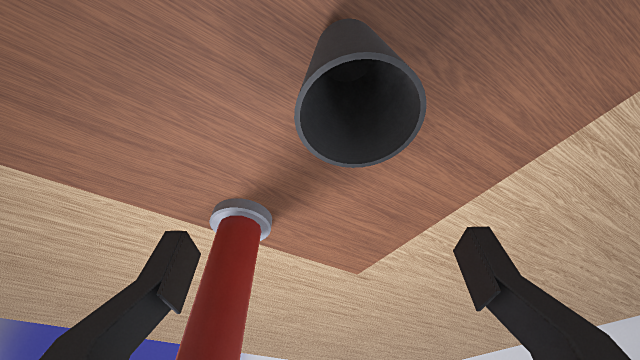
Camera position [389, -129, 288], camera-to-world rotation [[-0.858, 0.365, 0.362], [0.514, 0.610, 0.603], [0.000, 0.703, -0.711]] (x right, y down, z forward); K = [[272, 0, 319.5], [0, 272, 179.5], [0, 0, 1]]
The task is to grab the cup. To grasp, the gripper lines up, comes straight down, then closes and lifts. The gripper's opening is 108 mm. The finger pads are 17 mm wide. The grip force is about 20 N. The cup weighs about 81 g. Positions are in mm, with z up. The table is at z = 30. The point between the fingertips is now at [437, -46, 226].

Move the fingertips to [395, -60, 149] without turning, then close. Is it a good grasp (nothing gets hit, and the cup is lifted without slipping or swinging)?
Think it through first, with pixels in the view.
Open fingertips: [274, 80] and [482, 75]
Their height above the table: 119 mm
Way in: clear.
Between the pads: nothing. They close 9 mm short of it.
Answer: No.
